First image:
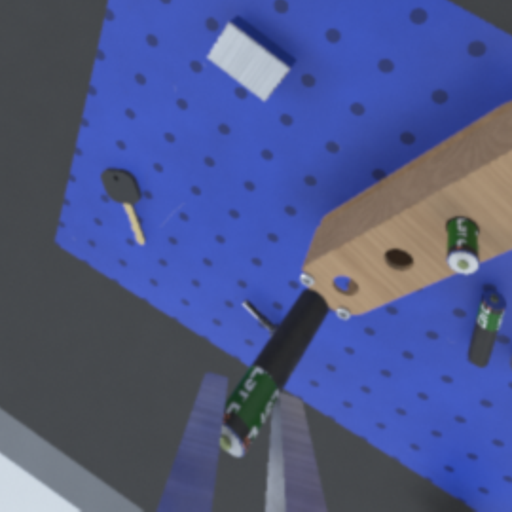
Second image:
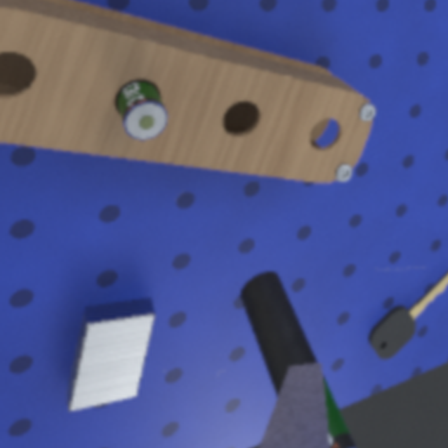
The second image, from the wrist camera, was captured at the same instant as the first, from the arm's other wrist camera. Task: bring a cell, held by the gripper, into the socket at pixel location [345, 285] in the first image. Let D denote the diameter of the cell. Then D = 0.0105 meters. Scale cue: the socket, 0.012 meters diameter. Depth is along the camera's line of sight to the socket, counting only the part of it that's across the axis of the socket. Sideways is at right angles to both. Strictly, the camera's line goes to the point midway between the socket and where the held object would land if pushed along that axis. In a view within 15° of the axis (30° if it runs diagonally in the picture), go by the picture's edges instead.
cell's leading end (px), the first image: [315, 301]
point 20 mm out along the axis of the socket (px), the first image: [334, 328]
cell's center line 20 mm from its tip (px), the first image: [281, 354]
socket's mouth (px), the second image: [325, 134]
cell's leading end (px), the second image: [259, 285]
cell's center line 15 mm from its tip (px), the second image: [281, 338]
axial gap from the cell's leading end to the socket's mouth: 39.0 mm
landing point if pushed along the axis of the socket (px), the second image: [219, 206]
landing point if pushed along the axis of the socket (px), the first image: [342, 215]

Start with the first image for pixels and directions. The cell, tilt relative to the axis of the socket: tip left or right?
right

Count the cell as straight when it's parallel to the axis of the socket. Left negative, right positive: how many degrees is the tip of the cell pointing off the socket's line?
13.7°

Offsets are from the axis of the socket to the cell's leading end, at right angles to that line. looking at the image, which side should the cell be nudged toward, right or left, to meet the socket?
right

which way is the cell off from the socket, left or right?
left

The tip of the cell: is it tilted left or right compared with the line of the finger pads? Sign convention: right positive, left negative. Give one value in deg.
25.6

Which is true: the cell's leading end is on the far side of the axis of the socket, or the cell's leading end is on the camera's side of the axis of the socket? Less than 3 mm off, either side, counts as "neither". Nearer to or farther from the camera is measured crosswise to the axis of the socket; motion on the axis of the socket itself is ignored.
camera's side

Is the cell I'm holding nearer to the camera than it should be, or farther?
It's nearer than it should be.
